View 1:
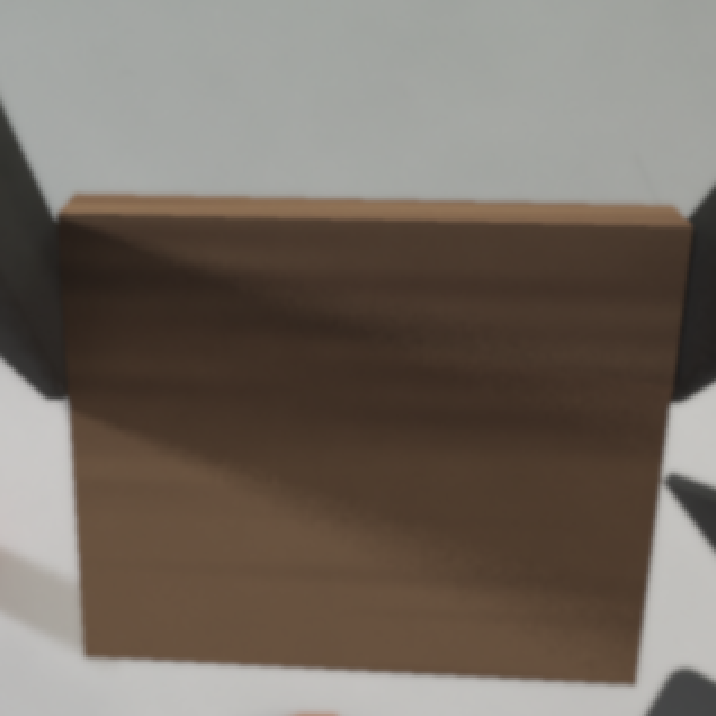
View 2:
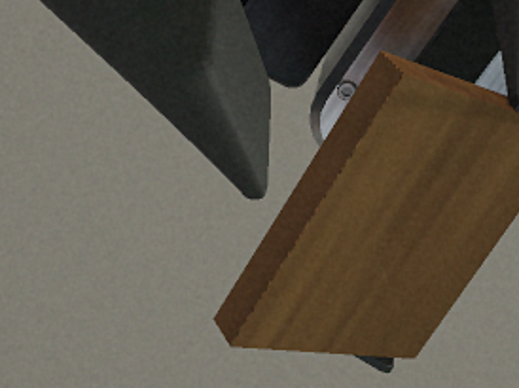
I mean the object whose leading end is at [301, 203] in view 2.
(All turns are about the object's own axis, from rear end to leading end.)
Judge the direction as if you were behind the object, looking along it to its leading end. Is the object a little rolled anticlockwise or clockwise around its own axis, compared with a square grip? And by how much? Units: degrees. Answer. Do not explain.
clockwise, 4.4°
